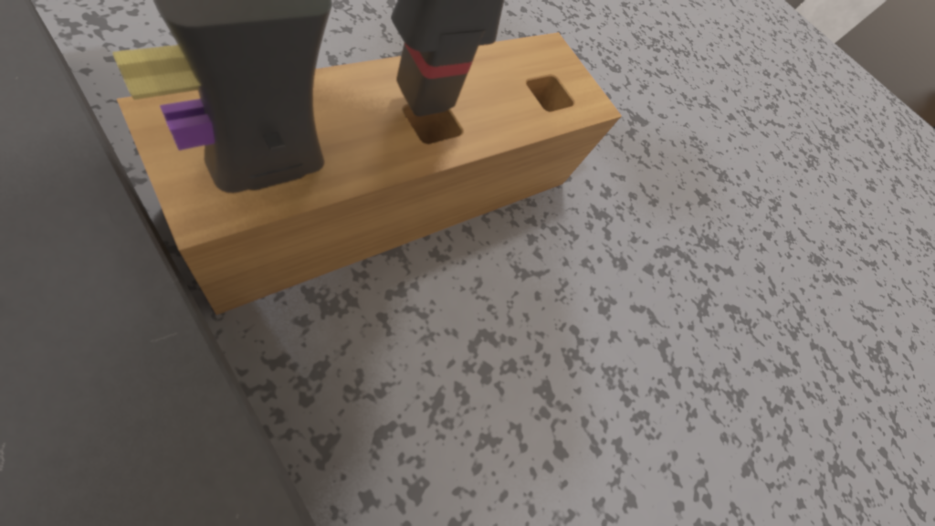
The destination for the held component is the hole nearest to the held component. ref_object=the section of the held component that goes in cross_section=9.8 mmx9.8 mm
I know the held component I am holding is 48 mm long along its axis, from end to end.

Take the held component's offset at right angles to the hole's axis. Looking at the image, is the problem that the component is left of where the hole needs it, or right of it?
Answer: It's left of it.
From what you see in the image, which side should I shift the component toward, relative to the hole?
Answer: The right
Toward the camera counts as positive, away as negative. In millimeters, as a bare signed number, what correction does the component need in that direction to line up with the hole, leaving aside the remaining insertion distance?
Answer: 2.1
